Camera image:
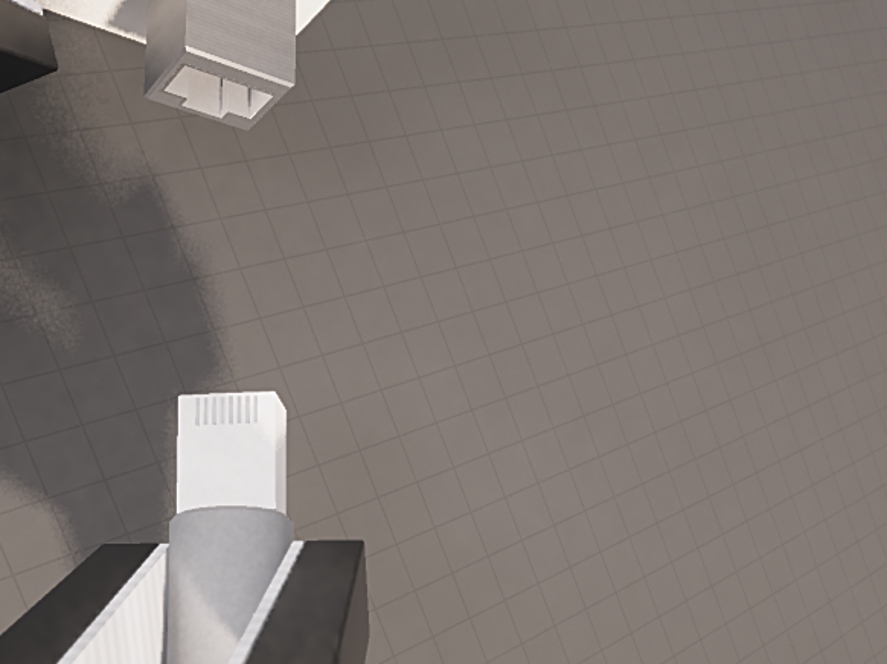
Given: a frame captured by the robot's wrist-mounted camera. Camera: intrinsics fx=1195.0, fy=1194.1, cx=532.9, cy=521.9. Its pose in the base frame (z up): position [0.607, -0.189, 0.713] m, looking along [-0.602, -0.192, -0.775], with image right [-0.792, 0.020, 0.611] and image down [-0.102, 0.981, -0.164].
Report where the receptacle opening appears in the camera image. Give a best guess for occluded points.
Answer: (218, 93)
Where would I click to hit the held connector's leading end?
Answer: (233, 401)
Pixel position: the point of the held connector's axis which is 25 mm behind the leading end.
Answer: (232, 601)
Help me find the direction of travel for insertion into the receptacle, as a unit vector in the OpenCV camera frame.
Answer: [-0.02, -0.98, 0.19]
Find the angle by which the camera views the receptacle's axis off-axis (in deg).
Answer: 59.8°
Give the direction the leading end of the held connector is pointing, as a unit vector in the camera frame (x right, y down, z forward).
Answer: [-0.05, -0.97, 0.23]
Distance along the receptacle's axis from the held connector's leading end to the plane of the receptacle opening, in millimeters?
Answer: 44.4 mm
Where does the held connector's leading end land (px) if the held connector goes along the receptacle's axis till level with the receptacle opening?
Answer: (242, 74)
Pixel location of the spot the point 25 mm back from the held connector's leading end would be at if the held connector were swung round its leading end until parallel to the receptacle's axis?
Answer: (227, 602)
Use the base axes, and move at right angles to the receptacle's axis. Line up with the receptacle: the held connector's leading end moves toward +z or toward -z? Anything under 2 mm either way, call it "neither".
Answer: -z
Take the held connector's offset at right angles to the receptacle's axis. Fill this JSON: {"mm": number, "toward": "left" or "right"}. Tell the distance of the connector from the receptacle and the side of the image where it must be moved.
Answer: {"mm": 3.0, "toward": "left"}
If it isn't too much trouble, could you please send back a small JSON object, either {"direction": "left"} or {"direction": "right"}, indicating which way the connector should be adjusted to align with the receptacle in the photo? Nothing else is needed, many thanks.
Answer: {"direction": "left"}
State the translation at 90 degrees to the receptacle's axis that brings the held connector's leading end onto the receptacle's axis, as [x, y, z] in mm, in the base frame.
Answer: [0.8, 0.0, -6.0]
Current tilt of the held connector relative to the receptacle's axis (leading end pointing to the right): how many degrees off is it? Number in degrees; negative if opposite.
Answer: -1.2
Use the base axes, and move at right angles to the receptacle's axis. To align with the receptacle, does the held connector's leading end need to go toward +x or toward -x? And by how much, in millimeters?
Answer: +x, 0.8 mm
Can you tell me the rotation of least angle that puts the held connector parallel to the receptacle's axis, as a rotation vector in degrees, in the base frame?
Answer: [-3, 0, 0]
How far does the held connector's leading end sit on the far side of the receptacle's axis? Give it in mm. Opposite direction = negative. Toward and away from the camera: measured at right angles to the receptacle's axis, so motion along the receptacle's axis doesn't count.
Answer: -5.2
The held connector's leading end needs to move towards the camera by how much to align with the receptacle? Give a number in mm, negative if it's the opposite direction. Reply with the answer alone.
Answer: -5.2
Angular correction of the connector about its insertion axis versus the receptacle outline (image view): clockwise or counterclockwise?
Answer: clockwise
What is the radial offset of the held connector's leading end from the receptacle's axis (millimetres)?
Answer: 6.0 mm
